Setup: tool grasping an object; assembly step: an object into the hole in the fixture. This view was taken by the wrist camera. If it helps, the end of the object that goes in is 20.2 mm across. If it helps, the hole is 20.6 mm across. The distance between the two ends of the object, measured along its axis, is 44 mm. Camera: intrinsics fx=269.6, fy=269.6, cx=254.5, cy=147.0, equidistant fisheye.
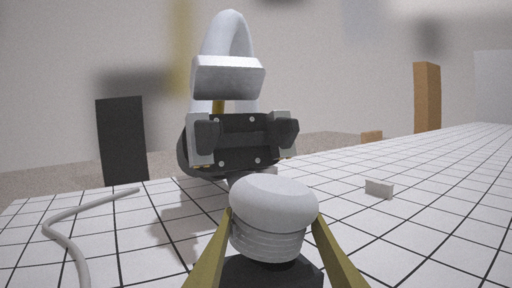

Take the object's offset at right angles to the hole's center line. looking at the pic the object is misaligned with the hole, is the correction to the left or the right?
to the right

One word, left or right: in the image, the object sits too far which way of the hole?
left

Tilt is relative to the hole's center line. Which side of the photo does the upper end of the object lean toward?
The right.

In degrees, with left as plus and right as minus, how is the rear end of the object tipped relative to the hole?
-13°

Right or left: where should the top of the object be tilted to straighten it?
left
